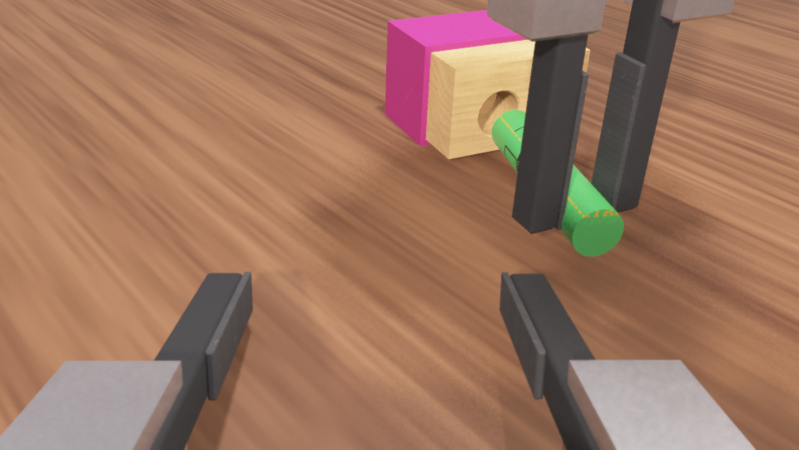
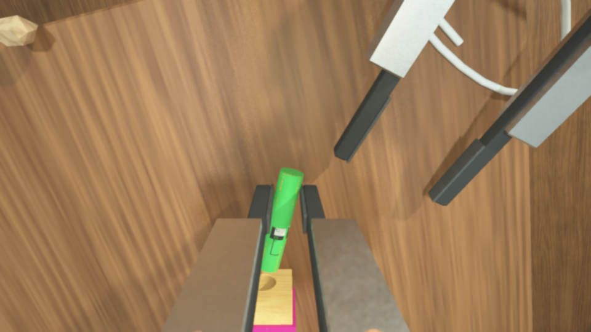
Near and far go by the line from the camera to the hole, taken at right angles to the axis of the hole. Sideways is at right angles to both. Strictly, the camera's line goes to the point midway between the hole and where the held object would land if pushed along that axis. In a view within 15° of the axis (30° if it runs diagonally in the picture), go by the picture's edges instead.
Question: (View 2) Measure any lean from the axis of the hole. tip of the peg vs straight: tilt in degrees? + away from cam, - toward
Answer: +2°
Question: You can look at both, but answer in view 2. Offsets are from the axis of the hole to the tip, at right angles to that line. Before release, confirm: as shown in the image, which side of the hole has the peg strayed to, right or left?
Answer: Right
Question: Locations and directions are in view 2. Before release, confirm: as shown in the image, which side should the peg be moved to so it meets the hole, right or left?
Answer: Left
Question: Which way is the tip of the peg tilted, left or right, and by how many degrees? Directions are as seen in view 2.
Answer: Left, 13 degrees
